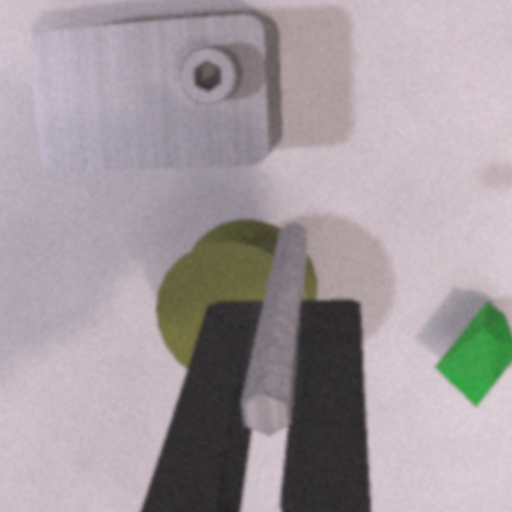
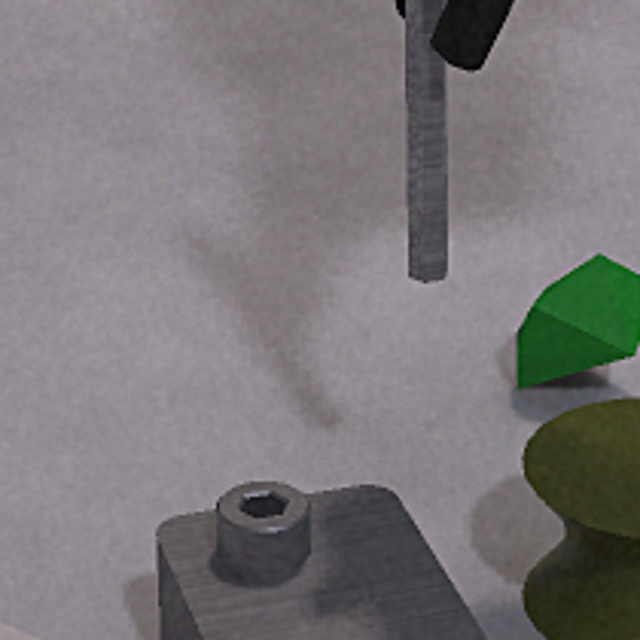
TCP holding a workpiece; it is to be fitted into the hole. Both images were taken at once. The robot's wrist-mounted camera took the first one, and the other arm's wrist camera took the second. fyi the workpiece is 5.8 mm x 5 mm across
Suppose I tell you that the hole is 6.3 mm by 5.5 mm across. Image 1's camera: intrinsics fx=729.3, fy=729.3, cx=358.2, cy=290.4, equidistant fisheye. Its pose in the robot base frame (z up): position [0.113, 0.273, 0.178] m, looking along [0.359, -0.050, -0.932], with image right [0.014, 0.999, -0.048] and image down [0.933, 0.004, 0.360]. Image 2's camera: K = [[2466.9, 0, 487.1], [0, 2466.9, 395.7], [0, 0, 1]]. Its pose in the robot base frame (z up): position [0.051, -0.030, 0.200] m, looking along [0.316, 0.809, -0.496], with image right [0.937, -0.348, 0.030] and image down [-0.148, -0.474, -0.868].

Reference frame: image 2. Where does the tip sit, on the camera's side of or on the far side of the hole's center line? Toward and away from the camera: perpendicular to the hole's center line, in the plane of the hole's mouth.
Far side

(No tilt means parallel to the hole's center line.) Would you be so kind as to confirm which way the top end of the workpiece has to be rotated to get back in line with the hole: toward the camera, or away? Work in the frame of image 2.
Toward

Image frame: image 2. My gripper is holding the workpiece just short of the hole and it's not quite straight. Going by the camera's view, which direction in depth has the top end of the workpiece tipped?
Away from the camera

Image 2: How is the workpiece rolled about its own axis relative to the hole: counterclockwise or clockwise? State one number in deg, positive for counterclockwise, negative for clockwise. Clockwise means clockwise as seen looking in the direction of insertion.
+1.4
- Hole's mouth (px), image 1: (207, 76)
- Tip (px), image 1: (294, 235)
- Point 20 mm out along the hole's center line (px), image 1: (180, 84)
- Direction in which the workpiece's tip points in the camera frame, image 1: [-0.04, -0.36, 0.93]
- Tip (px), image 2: (428, 276)
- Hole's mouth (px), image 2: (263, 504)
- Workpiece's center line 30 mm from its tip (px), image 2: (426, 65)
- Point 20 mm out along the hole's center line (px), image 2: (260, 370)
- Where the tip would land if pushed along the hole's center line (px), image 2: (425, 398)
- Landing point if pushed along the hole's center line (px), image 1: (306, 209)
